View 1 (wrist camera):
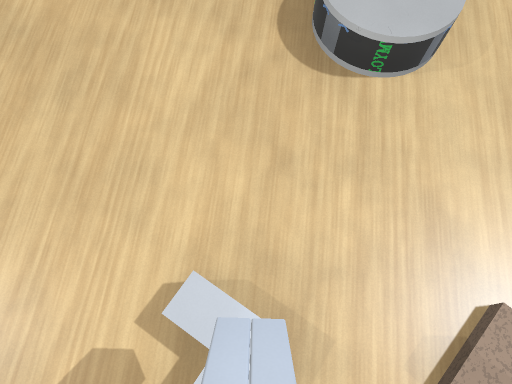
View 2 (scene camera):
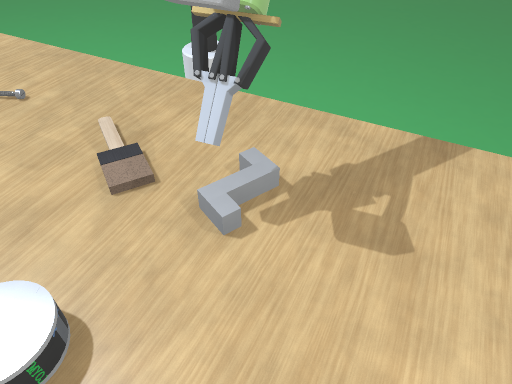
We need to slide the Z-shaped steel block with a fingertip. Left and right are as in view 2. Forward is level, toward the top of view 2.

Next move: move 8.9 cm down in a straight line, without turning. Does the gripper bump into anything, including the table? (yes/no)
yes
